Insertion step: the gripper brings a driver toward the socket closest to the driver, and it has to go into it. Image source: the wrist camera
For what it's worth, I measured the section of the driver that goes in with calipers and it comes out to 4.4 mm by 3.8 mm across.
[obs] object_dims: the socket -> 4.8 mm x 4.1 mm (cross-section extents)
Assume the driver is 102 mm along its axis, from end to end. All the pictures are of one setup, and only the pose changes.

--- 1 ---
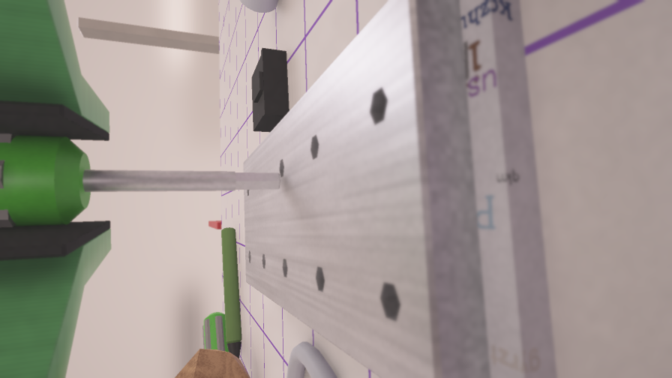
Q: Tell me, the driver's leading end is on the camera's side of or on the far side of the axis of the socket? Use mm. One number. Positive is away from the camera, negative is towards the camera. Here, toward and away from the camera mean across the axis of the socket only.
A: -1

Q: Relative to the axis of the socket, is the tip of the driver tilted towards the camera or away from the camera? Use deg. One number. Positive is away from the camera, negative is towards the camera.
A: 0

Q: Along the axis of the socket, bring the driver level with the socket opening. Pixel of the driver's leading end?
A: (282, 181)

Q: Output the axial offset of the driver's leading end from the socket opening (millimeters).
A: 1

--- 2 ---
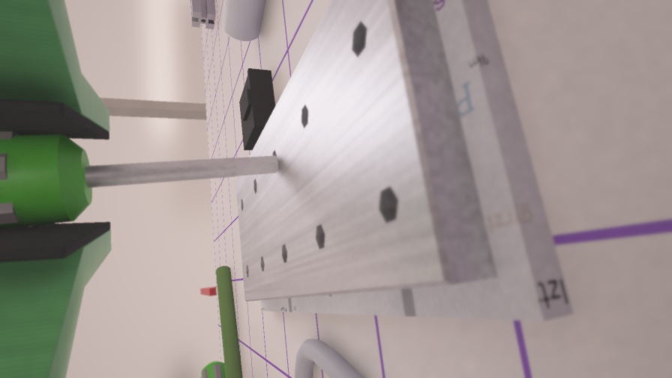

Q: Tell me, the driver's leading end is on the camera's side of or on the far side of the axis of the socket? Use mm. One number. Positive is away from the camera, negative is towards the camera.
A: -3

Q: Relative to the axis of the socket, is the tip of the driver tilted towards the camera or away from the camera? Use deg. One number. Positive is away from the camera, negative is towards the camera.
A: 1

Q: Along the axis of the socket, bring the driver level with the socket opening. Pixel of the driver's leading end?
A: (277, 164)

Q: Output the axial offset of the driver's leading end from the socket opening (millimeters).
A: 0

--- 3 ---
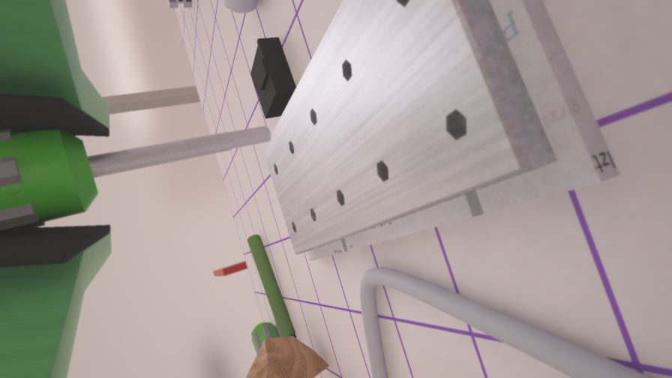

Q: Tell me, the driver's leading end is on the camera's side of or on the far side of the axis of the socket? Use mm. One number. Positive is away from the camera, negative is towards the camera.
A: -3

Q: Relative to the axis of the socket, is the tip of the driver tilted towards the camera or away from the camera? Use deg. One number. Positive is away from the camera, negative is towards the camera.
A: 7

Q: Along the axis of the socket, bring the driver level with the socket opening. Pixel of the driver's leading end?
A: (318, 124)

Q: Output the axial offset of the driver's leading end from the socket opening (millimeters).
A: 14

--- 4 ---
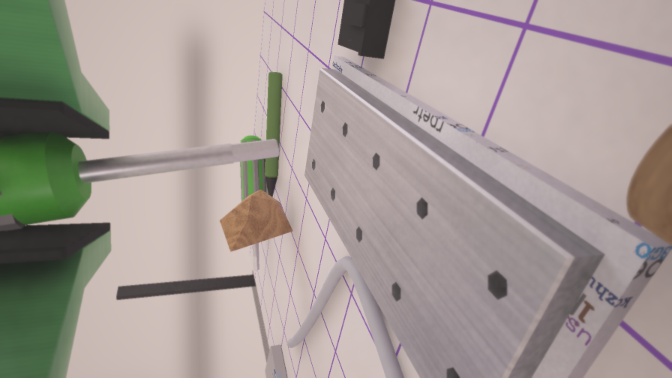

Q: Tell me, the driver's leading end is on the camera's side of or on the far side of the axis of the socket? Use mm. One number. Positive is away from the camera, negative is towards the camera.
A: -4

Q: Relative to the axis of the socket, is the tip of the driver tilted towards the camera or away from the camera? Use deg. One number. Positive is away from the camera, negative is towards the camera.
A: -2

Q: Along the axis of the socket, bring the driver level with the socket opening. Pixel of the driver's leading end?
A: (383, 151)

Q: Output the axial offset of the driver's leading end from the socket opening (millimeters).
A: 27

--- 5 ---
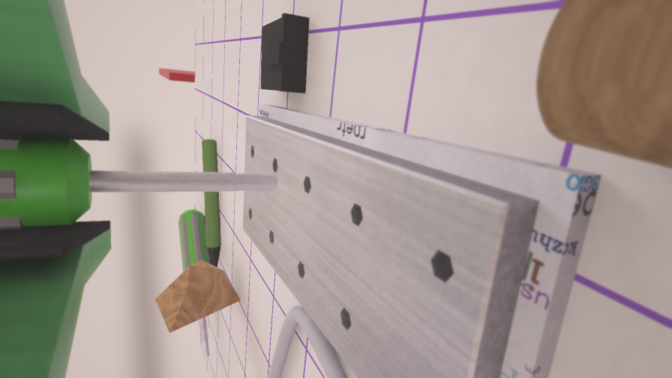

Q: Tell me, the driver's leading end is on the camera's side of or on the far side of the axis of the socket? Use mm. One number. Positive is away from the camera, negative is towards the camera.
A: 3

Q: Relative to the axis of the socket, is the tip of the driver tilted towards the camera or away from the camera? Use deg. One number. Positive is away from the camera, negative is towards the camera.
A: 1

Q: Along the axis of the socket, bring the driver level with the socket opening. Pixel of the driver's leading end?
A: (302, 181)

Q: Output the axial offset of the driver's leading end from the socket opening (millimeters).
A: 7

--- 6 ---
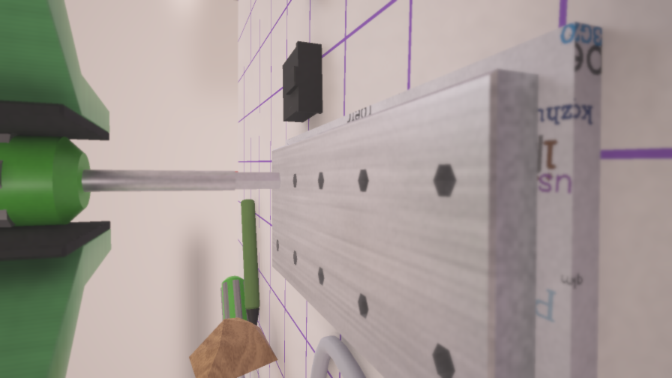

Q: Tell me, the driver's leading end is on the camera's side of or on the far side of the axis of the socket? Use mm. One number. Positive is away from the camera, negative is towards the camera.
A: 0

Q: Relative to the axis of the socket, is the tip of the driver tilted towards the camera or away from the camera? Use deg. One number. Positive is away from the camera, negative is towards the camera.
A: 0

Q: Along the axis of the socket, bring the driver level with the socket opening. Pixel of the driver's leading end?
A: (320, 180)

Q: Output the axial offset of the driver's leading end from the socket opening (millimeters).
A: 10

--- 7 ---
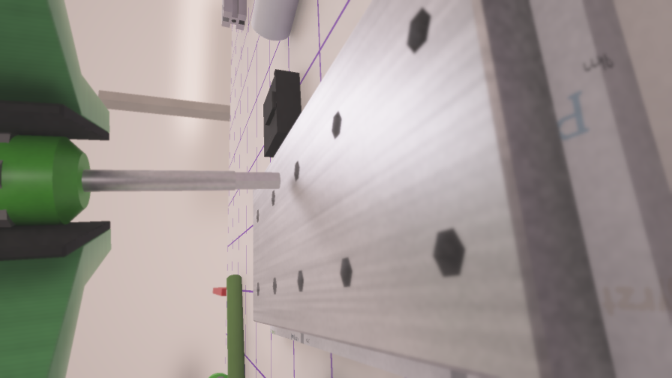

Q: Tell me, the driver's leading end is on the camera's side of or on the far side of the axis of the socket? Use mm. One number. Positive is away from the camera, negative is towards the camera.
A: 7

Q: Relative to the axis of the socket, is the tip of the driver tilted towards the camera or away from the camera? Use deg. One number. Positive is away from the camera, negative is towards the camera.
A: 0

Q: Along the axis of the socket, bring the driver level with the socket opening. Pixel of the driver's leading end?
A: (288, 181)

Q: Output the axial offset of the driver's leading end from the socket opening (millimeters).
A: 2
